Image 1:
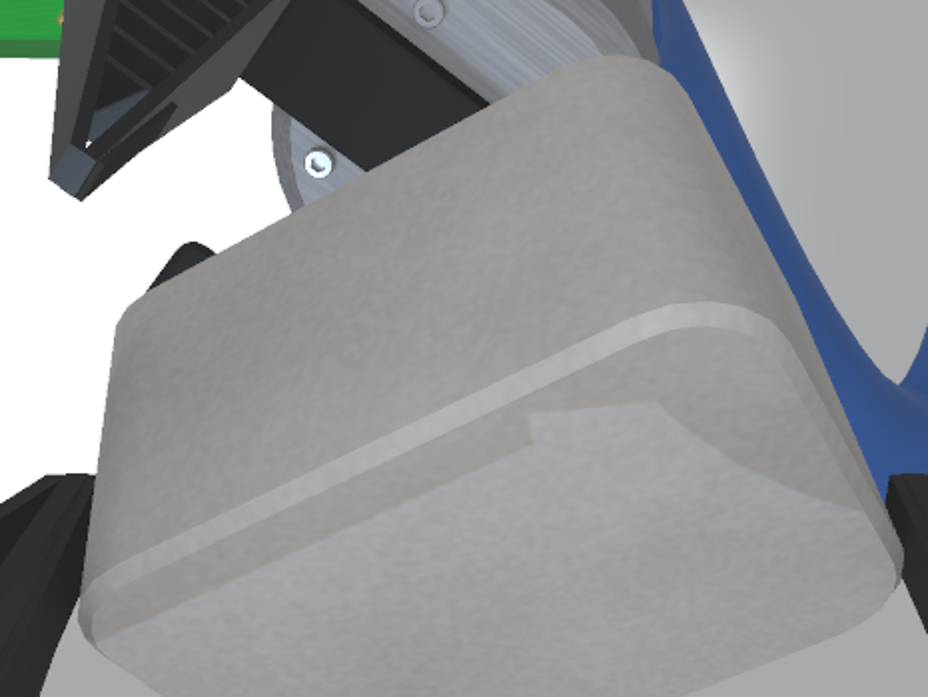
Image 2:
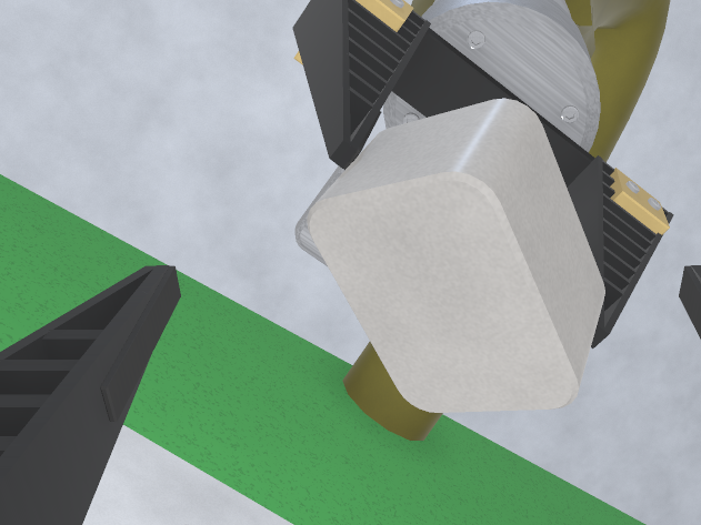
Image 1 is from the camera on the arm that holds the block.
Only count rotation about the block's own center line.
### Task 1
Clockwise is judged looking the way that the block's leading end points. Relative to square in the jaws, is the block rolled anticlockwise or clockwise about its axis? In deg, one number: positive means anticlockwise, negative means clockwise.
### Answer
29
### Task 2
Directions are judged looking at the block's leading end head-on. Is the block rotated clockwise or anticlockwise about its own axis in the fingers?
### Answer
Clockwise
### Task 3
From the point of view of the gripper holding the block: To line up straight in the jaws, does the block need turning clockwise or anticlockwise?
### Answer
Clockwise
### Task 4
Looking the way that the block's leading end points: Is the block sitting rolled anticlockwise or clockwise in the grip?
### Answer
Anticlockwise
